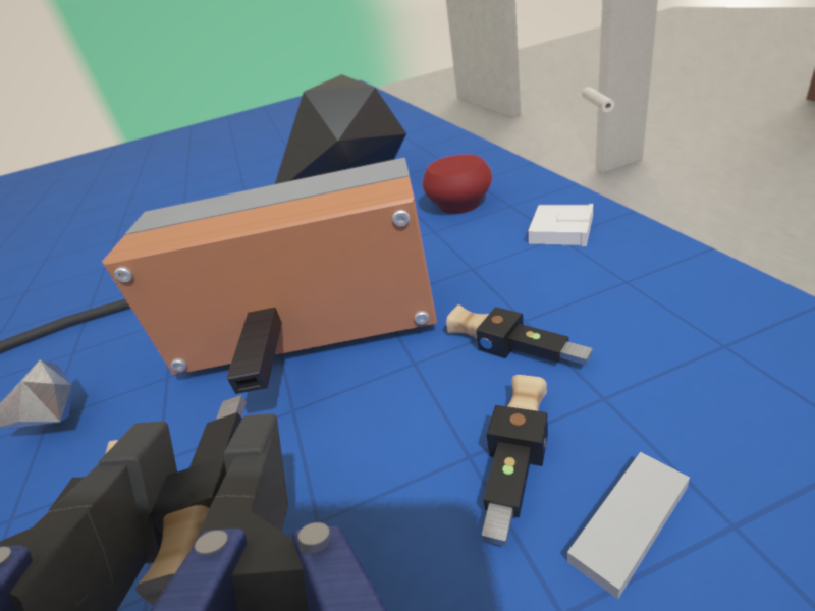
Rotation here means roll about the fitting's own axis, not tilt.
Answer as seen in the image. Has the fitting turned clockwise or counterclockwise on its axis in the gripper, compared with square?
Counterclockwise
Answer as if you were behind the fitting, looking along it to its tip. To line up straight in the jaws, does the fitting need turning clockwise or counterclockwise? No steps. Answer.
Clockwise
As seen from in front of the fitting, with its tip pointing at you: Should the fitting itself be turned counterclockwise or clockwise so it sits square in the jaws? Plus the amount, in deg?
Counterclockwise, 19°
